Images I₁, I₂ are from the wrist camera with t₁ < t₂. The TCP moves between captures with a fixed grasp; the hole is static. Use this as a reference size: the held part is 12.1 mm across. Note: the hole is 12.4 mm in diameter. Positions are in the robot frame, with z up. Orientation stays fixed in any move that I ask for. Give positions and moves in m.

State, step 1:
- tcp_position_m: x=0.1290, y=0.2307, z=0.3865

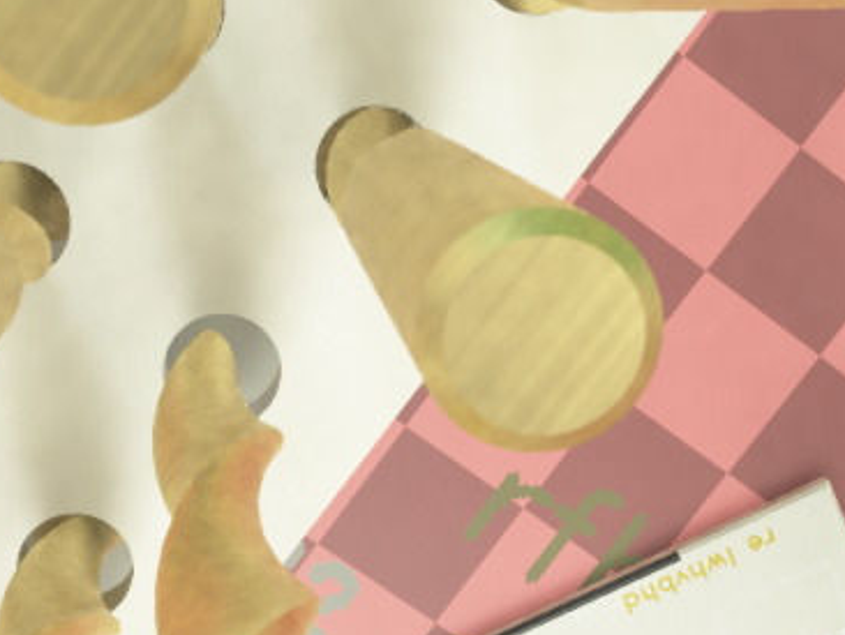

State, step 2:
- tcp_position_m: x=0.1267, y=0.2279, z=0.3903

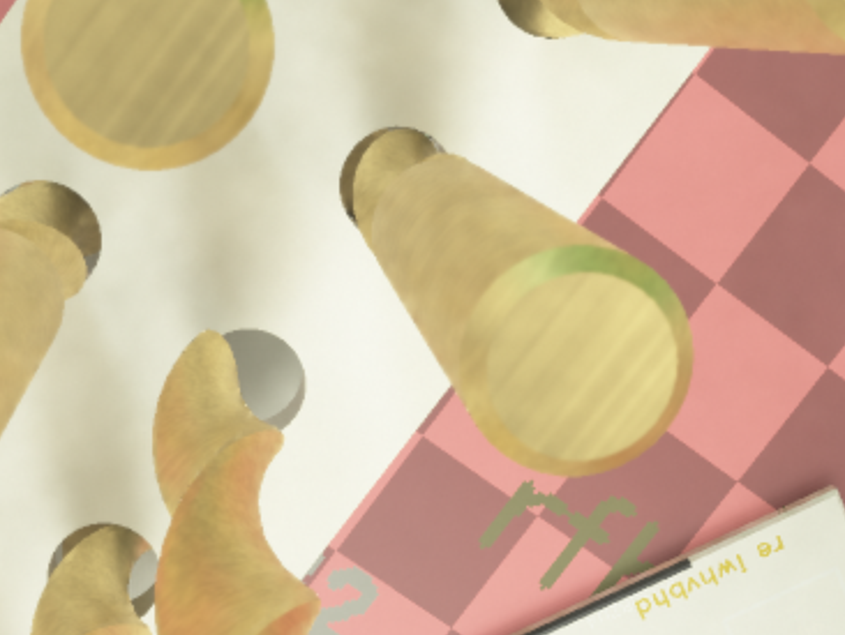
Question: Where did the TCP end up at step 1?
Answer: x=0.1290, y=0.2307, z=0.3865

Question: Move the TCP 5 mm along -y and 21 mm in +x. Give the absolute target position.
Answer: x=0.1477, y=0.2229, z=0.3903
